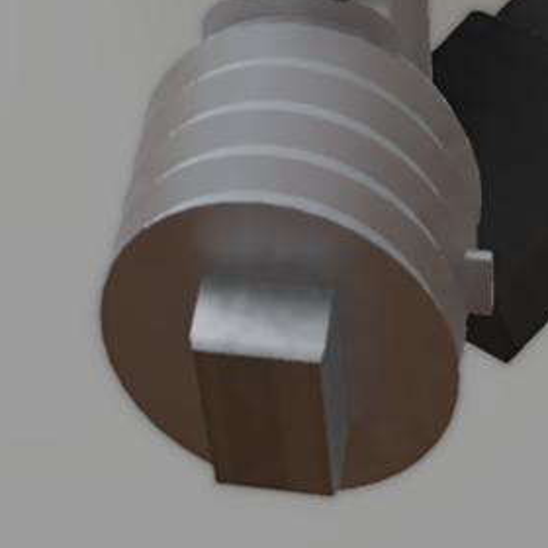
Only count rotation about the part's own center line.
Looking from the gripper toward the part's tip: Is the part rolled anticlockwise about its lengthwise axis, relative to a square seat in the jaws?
Yes
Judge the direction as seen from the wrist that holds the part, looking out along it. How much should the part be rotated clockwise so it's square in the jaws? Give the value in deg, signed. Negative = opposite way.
+16
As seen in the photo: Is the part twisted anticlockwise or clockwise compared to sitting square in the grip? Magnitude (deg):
Clockwise, 16 deg
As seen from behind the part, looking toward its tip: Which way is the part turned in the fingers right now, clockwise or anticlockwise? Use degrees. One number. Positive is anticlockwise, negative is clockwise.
+16
